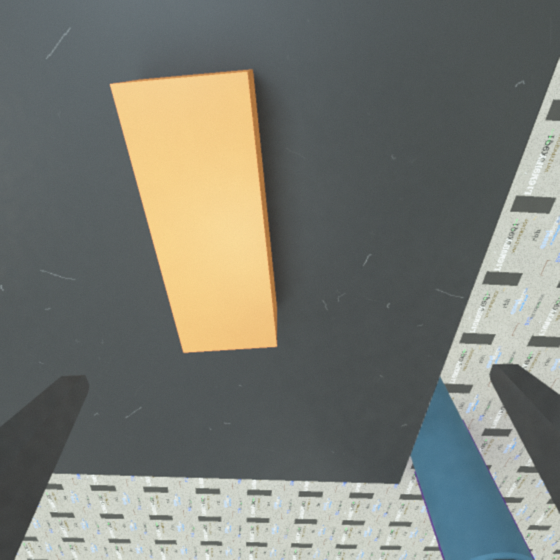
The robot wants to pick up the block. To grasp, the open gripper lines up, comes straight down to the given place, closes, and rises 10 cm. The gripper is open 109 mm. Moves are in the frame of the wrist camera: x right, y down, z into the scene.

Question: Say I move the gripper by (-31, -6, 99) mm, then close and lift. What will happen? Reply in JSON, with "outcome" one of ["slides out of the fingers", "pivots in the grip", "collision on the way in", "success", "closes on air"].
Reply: {"outcome": "closes on air"}

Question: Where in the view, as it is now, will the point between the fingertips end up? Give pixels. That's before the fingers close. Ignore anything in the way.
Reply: (225, 316)

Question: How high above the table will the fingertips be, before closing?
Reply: 46 mm

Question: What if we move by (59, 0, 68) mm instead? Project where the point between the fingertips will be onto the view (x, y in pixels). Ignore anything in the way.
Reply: (415, 336)

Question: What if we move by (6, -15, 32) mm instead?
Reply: (303, 310)

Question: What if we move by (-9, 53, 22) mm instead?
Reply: (259, 518)

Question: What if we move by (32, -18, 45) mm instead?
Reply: (367, 300)

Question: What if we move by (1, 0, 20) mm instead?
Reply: (289, 359)

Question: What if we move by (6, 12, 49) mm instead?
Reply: (299, 373)

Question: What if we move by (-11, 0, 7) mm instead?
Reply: (250, 368)

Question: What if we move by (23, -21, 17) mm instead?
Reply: (359, 295)
